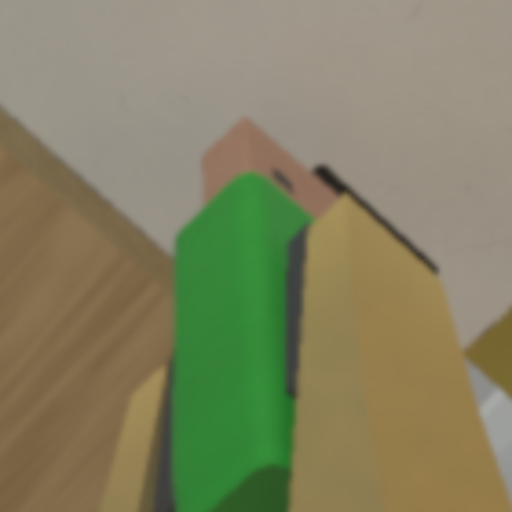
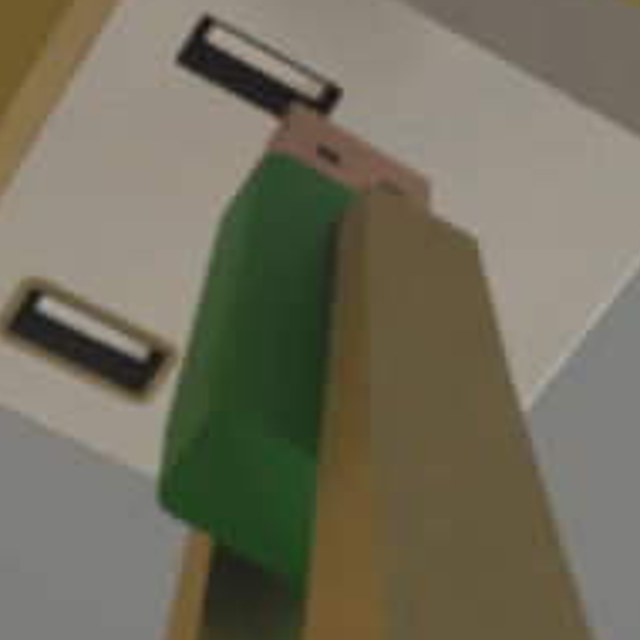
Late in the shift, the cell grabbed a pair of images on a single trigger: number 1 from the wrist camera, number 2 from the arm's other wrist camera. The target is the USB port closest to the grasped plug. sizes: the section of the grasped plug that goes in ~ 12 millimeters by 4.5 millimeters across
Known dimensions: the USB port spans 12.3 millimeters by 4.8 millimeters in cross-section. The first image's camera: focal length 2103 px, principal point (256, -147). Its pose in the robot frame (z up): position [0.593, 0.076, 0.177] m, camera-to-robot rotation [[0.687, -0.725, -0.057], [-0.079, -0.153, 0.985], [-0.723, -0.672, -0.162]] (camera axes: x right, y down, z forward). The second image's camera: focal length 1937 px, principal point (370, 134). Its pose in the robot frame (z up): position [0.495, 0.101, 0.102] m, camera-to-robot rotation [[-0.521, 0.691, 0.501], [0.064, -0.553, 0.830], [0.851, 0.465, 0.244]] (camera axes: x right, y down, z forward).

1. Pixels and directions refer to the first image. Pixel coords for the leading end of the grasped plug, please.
(283, 188)
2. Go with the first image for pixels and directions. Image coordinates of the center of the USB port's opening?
(359, 237)
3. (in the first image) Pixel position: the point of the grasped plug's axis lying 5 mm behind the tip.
(287, 221)
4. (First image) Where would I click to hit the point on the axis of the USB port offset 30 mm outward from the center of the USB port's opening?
(373, 455)
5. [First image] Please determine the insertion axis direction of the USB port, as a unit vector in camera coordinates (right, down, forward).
[0.02, -0.25, 0.97]
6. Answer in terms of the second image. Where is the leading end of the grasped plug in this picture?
(348, 163)
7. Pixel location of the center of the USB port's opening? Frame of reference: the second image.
(259, 76)
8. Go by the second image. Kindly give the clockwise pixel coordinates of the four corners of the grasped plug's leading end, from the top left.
(294, 99), (433, 180), (401, 226), (263, 146)
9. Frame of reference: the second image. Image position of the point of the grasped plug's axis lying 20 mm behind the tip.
(329, 296)
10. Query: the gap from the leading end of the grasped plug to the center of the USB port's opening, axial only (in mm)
5.0
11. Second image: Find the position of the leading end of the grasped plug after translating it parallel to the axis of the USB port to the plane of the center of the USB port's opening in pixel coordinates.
(348, 133)
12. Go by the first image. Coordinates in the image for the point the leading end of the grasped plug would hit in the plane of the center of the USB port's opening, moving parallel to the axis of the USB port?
(284, 160)
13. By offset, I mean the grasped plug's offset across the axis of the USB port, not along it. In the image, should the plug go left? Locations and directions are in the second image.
Yes
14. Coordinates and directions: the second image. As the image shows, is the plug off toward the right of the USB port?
Yes
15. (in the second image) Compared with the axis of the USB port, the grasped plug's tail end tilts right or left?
left
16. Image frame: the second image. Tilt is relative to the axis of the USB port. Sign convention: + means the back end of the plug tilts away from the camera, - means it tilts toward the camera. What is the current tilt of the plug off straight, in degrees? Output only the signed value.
-2
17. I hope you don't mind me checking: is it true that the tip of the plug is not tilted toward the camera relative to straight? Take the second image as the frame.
Yes
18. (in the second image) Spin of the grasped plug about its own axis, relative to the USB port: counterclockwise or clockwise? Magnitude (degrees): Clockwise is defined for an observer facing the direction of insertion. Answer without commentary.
0°
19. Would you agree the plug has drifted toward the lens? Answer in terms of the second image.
No
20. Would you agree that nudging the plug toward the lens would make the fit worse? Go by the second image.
No
